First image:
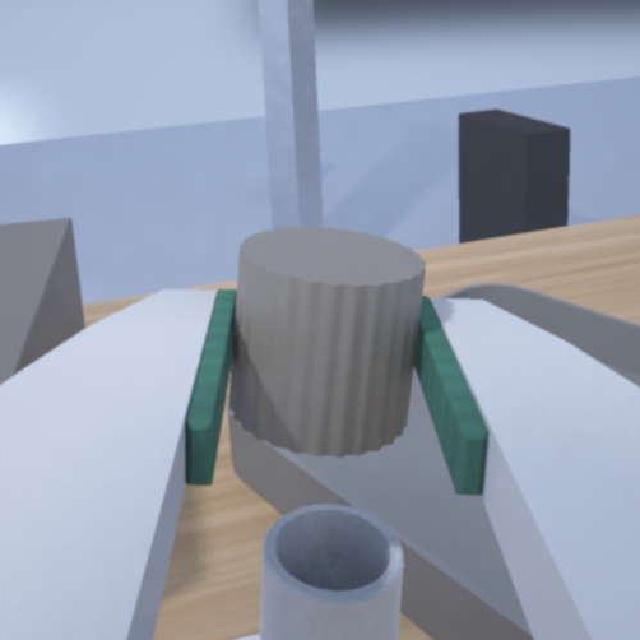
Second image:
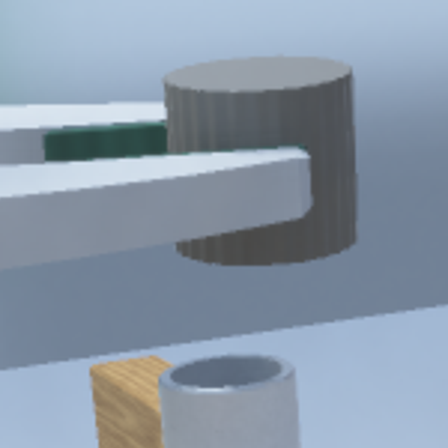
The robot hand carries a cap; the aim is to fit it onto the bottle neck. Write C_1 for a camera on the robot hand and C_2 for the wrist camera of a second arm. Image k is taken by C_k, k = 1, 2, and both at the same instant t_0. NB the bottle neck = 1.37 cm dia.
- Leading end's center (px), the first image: [317, 406]
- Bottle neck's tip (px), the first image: [332, 547]
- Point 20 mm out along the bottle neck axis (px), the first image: [342, 358]
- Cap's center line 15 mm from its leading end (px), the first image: [331, 264]
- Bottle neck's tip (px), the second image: [226, 371]
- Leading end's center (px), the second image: [266, 241]
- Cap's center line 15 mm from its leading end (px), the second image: [258, 85]
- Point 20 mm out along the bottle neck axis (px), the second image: [209, 168]
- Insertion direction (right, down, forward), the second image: [0.07, 0.92, 0.38]
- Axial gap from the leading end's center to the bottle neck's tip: 12.2 mm
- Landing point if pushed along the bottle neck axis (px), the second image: [275, 363]
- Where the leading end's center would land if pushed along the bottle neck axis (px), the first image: [313, 513]
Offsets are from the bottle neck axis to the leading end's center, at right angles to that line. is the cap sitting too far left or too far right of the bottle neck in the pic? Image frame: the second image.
too far right
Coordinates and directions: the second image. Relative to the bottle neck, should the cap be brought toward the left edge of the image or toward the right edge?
It should be brought toward the left edge.
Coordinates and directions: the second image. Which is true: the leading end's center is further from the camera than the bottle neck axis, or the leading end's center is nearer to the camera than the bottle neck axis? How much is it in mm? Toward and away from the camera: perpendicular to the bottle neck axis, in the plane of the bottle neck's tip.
Further, 1.8 mm
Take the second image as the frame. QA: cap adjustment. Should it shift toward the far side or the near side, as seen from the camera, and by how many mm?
Near side, 1.8 mm
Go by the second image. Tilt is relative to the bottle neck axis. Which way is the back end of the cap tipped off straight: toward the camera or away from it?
The back end is tipped toward the camera.
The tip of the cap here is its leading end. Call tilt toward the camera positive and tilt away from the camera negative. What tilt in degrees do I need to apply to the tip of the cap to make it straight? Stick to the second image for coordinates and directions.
+3°
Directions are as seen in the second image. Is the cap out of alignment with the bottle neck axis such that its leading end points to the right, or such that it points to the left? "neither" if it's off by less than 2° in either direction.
neither
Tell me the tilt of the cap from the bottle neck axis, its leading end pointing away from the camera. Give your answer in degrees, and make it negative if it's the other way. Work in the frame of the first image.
-1
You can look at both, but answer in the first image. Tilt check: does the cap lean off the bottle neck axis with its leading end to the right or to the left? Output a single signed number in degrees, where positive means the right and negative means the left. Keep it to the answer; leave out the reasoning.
-3
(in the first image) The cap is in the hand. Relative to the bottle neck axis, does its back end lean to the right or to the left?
Right
